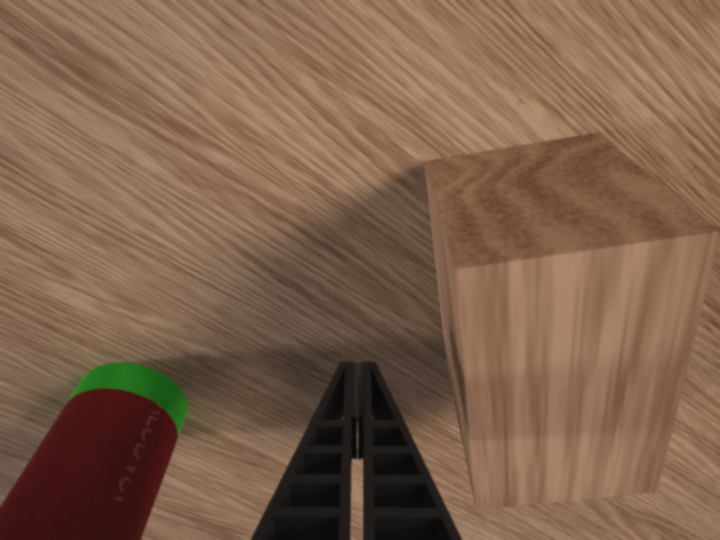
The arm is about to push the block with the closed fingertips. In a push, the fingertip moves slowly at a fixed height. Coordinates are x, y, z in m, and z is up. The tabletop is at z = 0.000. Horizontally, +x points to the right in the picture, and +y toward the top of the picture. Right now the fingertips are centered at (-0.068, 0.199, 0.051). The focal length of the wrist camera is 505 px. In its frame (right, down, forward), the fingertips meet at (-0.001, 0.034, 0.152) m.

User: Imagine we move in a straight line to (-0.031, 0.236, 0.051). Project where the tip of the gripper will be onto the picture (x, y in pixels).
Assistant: (496, 281)

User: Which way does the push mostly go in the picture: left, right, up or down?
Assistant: right

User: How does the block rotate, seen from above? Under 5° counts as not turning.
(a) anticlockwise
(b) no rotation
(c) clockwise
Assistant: c

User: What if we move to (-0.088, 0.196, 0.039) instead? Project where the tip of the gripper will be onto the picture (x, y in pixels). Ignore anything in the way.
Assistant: (294, 360)

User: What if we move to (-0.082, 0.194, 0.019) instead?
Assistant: (317, 327)

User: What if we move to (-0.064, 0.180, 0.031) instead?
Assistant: (369, 379)

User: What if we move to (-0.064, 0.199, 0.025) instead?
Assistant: (369, 328)

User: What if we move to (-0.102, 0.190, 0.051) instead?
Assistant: (245, 402)

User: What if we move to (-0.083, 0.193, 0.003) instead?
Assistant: (318, 303)
